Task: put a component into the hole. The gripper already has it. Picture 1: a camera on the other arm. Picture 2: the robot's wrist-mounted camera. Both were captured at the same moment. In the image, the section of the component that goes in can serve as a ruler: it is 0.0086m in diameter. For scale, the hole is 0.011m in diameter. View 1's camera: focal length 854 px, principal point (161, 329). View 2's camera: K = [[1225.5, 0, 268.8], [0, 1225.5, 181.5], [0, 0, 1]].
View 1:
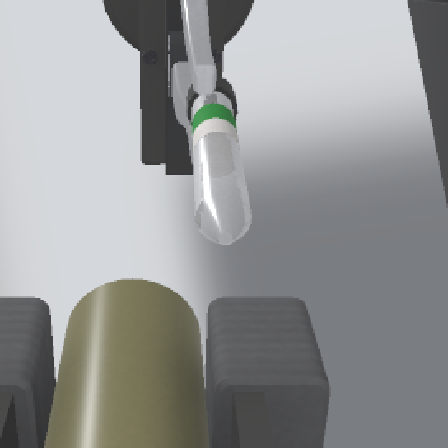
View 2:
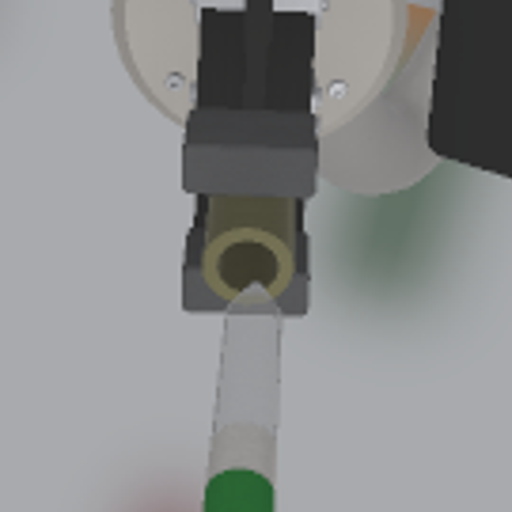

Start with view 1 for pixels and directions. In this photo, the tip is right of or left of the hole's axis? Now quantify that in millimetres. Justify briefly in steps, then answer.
Tip at (225, 238), hole at (133, 338)
Gap along the axis ≈ 24.7 mm
Pushed straight in, it lands at (238, 327)
Its miss has a component of 105.9 px right
Scale that way ≈ 8.3 px/mm
Offset = 105.9 / 8.3 = 12.8 mm
Answer: right, 12.8 mm
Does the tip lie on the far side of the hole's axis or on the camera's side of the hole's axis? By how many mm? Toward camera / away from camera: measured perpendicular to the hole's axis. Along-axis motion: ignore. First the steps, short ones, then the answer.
View 1: tip at (225, 238), hole at (133, 338)
View 2: tip at (255, 288), hole at (247, 267)
Let g be the gap along the axis, d the offset away from view 1's camera, and s the offset to the right in view 1
s ≈ 12.8 mm
In view 1 it looks 15.1 mm out along the axis: 0.53 g - 0.84 d + 0.1 s = 15.1
In view 2 it looks 1.4 mm across the axis (right is positive): -1.0 d + 0.04 s = 1.4
Solving: g = 24.7 mm, d = -0.9 mm
Answer: camera's side, 0.9 mm
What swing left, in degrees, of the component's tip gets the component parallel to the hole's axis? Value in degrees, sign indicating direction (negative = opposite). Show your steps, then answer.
Tip at (225, 238)
50 mm back along its center line: (214, 133)
If it were straight, that would be at (209, 128)
The difference has a component of 5.2 px right
At about 5.14 px/mm, that's 5.2 / 5.14 = 1.0 mm
Its back end leans asin(1.0 / 50) = 1° that way, so its tip points left
Answer: -1
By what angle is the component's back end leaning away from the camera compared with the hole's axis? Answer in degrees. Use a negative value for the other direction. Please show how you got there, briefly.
Tip at (225, 238)
50 mm back along its center line: (214, 133)
If it were straight, that would be at (209, 128)
The difference has a component of 5.3 px away from the camera
At about 5.0 px/mm, that's 5.3 / 5.0 = 1.1 mm
Its back end leans asin(1.1 / 50) = 1° that way, so its tip points towards the camera
Answer: +1
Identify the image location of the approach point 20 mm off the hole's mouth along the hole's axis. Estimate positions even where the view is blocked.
(137, 263)
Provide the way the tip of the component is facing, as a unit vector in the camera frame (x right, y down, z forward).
[-0.02, 0.50, -0.86]
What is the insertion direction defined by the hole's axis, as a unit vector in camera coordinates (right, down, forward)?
[0.00, 0.52, -0.85]
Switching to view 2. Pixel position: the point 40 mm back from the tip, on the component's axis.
(242, 463)
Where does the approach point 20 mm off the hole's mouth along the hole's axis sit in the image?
(244, 335)
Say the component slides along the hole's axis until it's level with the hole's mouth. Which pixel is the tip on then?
(259, 206)
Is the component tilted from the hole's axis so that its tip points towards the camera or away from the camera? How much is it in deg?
away, 1°
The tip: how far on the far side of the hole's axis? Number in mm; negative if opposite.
-12.7
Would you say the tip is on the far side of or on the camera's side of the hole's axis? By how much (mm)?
camera's side, 12.7 mm
